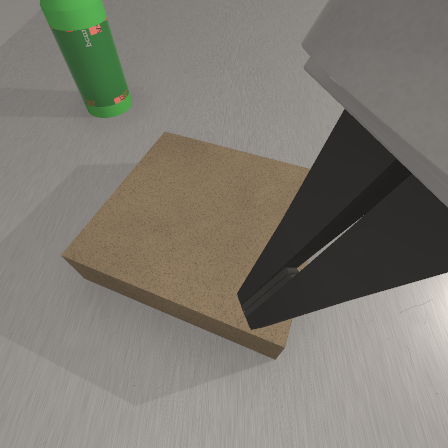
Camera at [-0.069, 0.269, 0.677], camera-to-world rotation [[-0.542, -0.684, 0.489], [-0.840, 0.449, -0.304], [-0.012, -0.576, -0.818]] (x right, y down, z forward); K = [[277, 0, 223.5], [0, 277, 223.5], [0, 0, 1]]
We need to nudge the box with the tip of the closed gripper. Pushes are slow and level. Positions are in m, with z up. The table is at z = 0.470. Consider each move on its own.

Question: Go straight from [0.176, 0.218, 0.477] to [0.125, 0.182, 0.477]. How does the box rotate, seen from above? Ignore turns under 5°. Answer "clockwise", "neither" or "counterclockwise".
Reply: clockwise

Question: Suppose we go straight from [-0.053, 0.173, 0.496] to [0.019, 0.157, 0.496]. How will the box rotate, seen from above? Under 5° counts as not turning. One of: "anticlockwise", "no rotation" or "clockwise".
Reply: anticlockwise

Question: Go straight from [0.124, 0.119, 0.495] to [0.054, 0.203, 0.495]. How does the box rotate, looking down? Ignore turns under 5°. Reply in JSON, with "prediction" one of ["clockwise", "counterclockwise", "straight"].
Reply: {"prediction": "straight"}

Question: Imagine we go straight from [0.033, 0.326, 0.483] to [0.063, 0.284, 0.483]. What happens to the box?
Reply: It slides, and turns clockwise by about 15° (seen from above).

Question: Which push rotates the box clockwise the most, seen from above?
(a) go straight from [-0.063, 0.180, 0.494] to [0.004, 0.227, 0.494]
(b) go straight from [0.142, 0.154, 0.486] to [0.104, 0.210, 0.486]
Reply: (a)

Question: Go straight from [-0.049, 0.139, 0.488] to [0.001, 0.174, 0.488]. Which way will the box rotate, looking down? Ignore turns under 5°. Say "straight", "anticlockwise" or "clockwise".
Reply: straight

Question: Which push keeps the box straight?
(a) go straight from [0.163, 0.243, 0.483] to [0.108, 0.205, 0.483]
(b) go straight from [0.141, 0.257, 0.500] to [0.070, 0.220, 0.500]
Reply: (b)
